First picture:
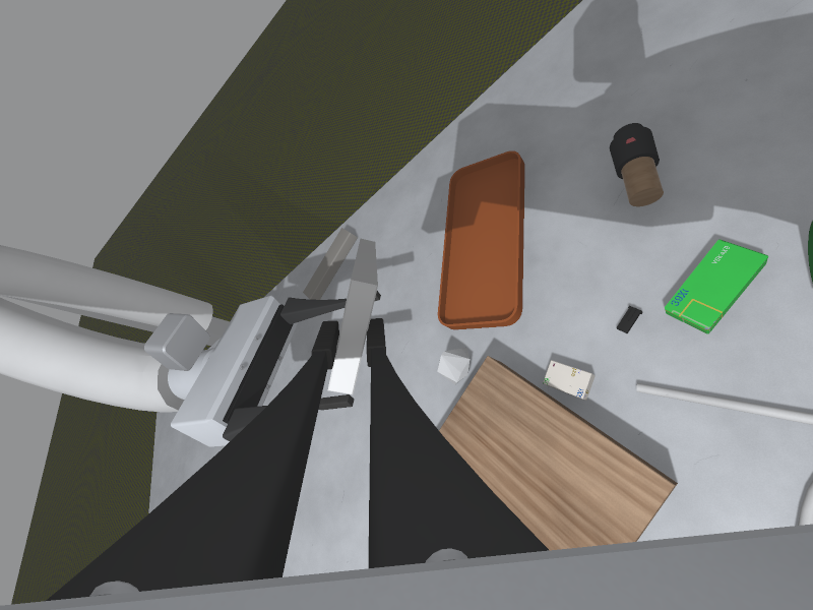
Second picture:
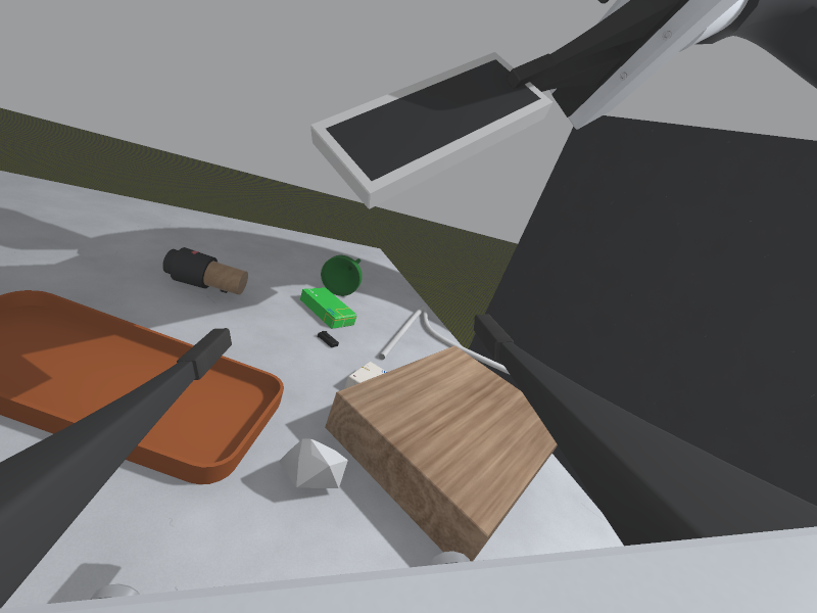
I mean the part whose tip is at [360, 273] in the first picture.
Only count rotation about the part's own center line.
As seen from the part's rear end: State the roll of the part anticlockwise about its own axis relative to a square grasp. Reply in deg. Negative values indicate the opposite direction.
-15
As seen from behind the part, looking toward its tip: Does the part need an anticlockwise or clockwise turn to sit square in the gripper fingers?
anticlockwise
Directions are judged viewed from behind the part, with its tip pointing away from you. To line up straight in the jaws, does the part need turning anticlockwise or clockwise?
anticlockwise
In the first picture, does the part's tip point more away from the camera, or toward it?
away
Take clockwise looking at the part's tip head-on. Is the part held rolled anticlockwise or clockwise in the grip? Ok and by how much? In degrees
15 degrees anticlockwise
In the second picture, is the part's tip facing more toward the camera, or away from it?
toward
